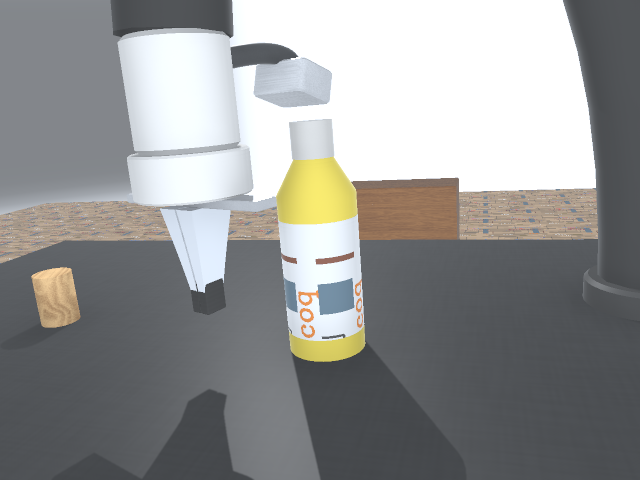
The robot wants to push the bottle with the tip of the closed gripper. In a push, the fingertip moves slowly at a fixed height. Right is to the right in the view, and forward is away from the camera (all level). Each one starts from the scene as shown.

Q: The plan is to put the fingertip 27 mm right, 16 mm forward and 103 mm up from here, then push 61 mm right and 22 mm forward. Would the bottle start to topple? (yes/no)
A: yes

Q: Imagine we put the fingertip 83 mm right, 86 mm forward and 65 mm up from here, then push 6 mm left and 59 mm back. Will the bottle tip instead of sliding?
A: Yes
